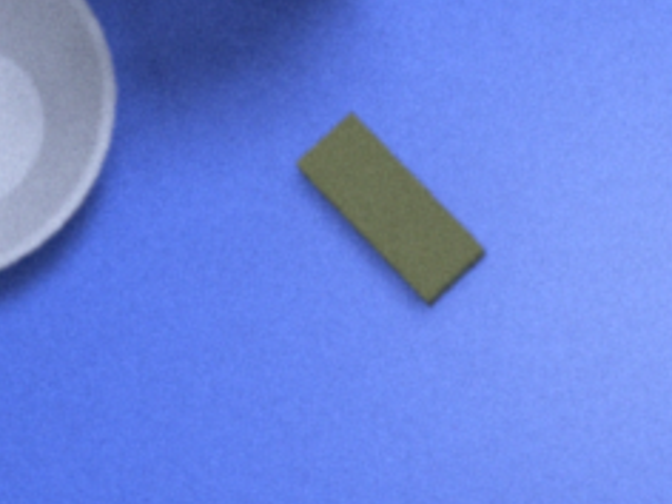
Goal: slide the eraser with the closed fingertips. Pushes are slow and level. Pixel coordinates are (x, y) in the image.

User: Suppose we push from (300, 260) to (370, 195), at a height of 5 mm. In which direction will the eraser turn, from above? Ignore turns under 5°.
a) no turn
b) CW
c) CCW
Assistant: b
